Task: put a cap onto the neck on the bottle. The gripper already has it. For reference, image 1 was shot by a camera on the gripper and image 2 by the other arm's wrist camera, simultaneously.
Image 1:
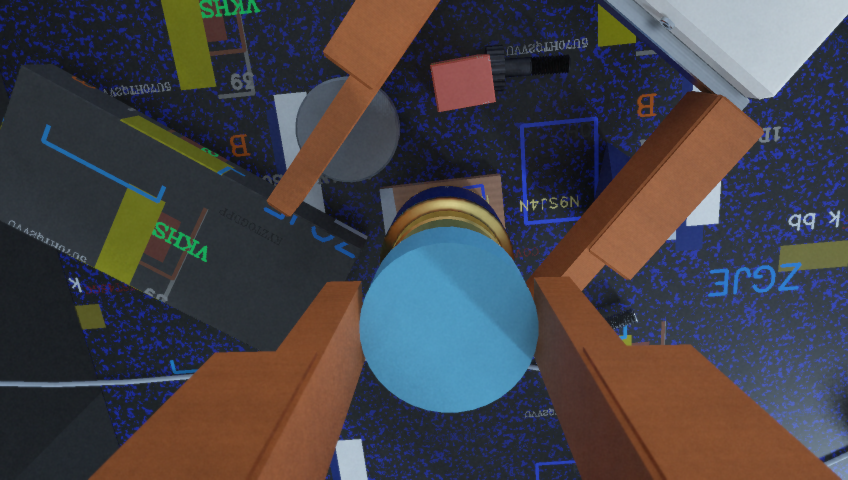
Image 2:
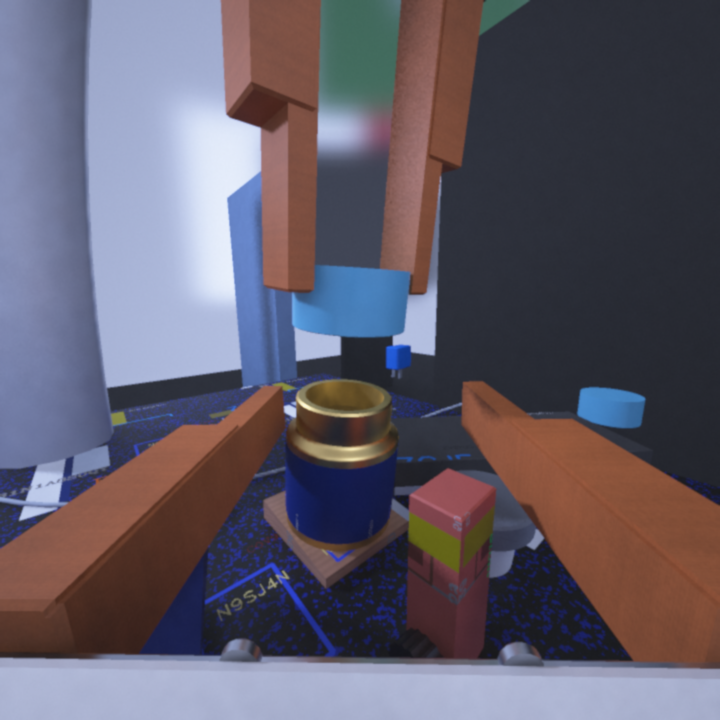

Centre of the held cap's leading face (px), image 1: [447, 302]
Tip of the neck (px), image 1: [447, 276]
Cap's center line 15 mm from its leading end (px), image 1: [448, 318]
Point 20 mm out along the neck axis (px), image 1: [447, 292]
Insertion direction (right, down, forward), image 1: [0.04, -0.21, 0.98]
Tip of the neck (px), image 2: [344, 394]
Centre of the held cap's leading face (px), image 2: [348, 326]
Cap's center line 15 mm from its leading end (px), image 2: [350, 291]
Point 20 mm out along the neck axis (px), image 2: [347, 353]
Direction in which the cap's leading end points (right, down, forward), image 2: [-0.06, 0.96, 0.28]
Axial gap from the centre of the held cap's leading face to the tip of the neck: 32 mm
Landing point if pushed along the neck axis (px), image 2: [345, 394]
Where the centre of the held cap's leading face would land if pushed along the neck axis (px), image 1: [447, 276]
